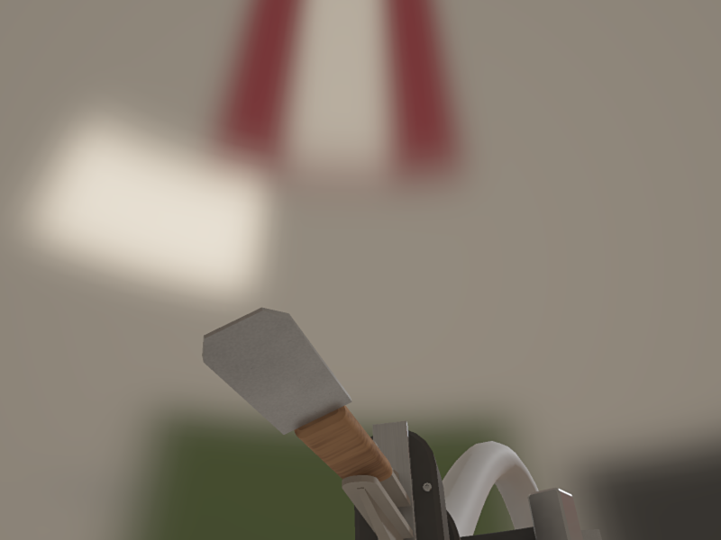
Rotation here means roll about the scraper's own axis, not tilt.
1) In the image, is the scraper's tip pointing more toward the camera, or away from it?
toward
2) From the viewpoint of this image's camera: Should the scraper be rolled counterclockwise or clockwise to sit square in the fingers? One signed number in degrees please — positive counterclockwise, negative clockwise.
-19
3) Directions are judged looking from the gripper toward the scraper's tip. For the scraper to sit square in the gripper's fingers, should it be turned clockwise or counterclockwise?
counterclockwise
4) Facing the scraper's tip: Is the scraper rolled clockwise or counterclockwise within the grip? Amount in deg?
counterclockwise, 19°
